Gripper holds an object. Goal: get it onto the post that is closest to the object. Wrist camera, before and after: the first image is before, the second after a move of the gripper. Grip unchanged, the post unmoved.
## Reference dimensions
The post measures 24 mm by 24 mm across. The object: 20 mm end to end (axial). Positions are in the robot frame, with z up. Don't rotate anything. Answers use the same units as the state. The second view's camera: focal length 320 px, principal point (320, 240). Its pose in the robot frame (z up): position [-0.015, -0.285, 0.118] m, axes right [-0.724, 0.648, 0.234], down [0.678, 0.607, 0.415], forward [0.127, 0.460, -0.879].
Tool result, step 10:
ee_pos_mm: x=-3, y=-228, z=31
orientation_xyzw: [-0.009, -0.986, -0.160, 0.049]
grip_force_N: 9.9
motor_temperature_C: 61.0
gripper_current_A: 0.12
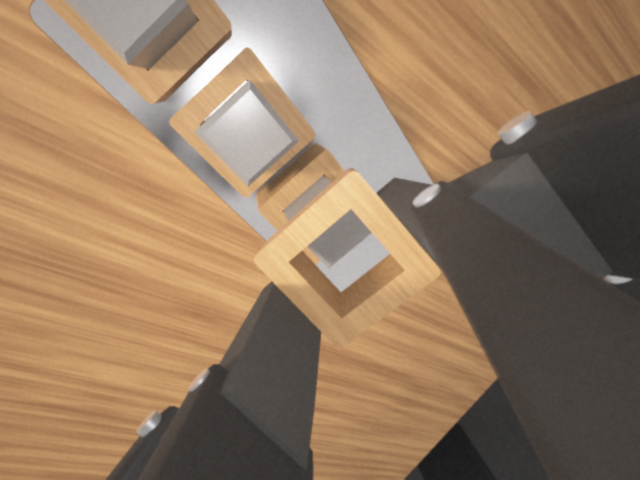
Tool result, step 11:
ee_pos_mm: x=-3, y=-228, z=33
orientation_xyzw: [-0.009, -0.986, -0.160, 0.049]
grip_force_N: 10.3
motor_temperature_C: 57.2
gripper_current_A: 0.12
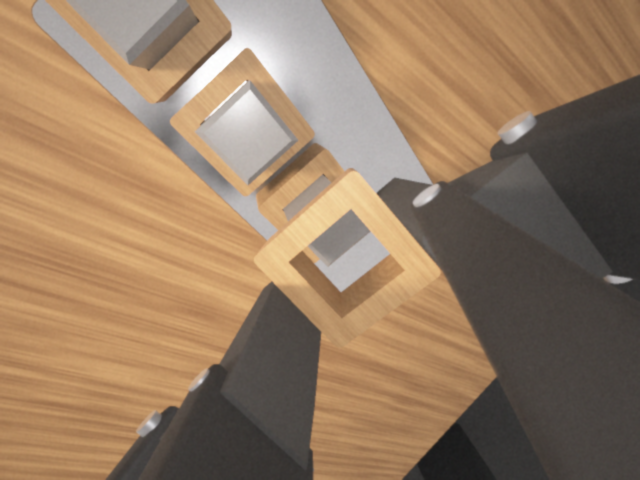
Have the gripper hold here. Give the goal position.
x=-3, y=-228, z=33
